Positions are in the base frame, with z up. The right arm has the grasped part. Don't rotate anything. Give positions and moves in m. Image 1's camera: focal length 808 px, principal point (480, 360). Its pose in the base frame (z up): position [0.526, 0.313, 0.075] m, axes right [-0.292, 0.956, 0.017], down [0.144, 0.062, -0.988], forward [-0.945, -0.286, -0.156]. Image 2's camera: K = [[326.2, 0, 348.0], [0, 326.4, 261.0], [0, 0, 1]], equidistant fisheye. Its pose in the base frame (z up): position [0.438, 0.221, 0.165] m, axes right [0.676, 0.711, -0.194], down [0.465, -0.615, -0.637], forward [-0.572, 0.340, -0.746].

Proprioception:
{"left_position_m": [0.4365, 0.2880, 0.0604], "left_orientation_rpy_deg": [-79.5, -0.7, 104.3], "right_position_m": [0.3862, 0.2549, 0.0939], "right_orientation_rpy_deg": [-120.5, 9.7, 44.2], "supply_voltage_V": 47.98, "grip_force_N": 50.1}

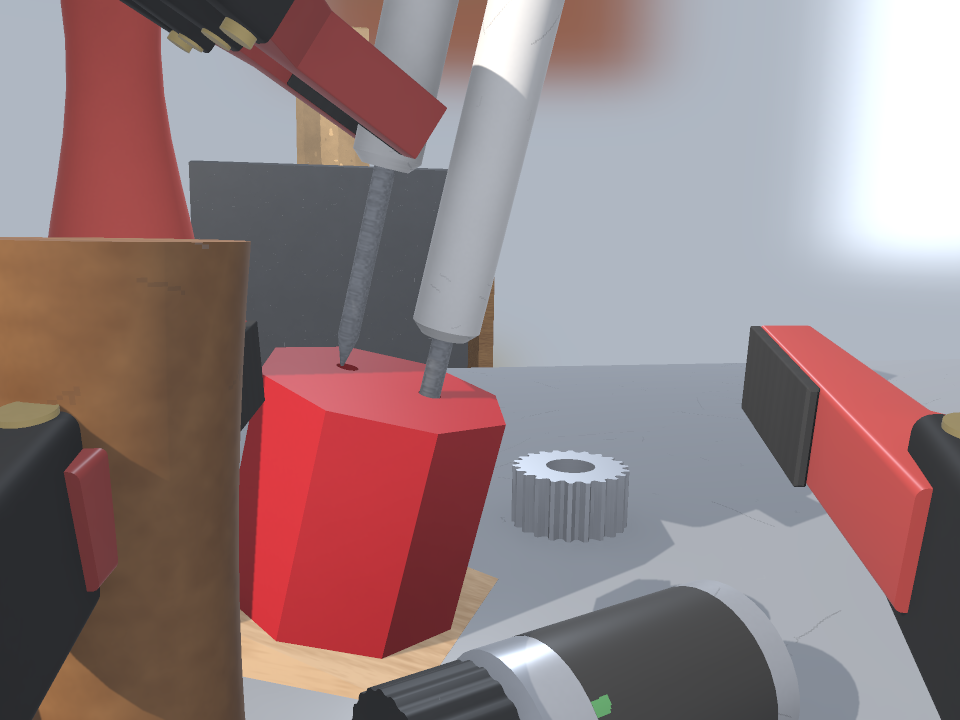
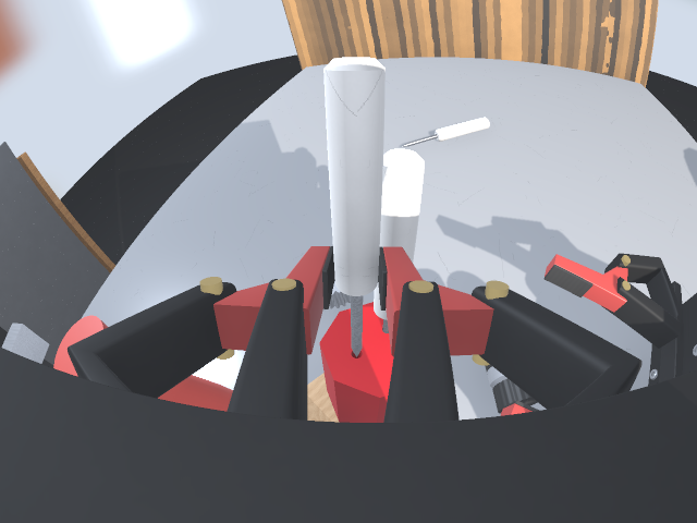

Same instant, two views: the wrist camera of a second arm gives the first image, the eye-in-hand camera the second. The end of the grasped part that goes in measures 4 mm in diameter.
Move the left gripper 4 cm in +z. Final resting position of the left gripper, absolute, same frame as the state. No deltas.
[0.4365, 0.2880, 0.1004]
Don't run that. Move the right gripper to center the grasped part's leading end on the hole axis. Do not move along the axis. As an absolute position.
[0.3854, 0.2557, 0.0937]
